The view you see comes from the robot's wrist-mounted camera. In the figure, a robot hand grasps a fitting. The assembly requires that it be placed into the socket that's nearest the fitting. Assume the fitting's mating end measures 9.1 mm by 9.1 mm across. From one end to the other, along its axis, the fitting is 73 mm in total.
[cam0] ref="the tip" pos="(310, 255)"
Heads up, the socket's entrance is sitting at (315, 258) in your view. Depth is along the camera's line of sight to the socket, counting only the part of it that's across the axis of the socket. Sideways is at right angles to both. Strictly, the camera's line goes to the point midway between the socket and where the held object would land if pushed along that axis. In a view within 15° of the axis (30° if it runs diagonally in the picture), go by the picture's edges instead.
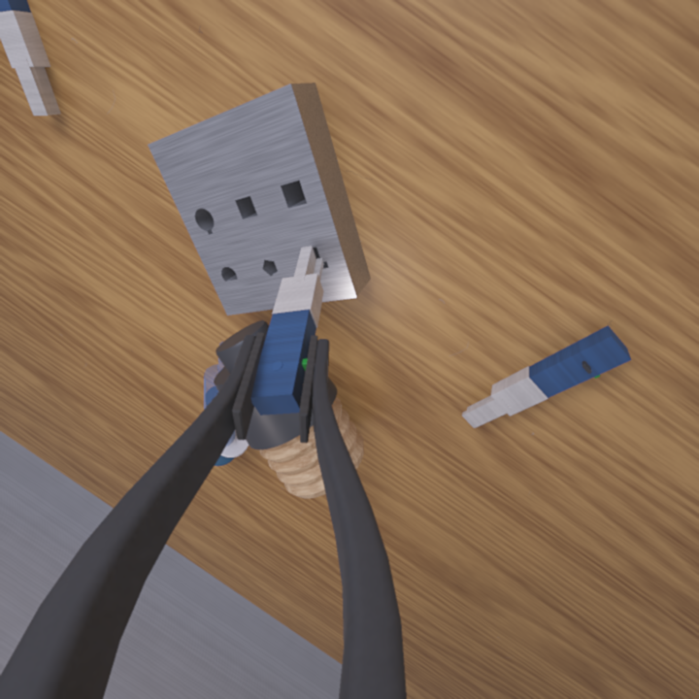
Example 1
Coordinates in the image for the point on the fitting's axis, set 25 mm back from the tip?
(300, 295)

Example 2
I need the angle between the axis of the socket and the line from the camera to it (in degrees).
32

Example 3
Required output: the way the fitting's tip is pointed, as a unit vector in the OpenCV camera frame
[0.07, -0.74, 0.67]

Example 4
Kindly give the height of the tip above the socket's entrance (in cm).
0.32

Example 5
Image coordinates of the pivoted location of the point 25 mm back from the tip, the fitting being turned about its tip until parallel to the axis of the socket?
(280, 279)

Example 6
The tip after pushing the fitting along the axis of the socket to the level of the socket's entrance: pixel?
(313, 253)

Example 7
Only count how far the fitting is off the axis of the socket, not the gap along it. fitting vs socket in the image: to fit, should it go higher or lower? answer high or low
low

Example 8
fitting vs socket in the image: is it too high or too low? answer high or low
high

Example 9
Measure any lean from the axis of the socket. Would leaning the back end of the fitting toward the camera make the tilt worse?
Yes

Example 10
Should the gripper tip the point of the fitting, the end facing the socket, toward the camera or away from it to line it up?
Toward the camera

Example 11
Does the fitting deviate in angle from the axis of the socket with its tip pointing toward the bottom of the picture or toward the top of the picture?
up

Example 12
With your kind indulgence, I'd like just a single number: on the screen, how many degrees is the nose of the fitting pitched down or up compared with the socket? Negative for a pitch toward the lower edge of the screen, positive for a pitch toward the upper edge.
+21°

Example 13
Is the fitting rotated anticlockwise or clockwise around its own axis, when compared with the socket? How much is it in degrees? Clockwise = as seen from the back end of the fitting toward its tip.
8 degrees clockwise
